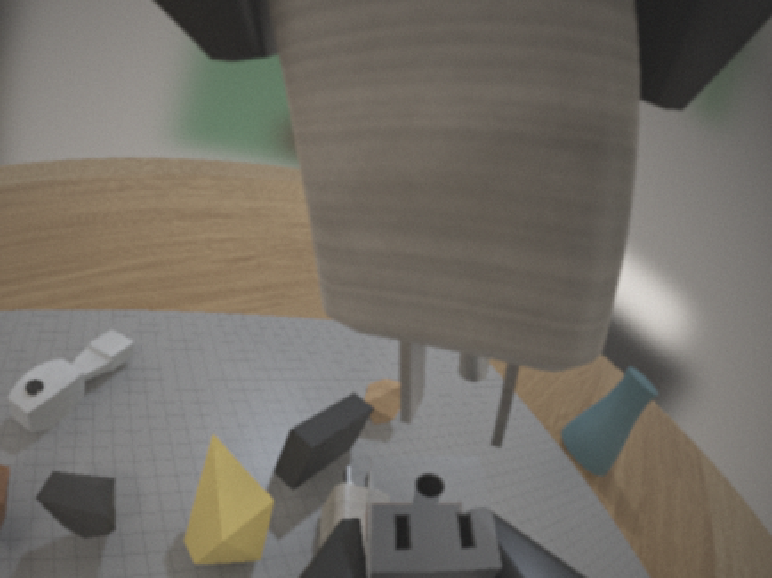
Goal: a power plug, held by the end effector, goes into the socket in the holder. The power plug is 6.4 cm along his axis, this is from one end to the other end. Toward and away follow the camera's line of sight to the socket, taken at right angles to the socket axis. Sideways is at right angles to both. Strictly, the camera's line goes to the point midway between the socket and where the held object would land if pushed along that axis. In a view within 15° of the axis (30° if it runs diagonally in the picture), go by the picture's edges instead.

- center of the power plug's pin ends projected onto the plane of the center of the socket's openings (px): [432, 510]
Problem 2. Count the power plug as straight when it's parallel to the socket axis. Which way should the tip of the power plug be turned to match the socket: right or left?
Left
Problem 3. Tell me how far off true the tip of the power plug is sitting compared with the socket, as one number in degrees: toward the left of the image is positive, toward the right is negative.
-5°
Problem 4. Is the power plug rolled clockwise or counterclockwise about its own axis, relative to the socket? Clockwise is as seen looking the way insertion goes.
clockwise
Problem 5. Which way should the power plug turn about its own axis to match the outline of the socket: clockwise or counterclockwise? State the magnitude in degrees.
25° counterclockwise
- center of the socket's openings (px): [432, 508]
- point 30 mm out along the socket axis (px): [464, 399]
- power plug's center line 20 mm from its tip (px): [475, 269]
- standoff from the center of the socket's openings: 30 mm
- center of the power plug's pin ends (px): [464, 398]
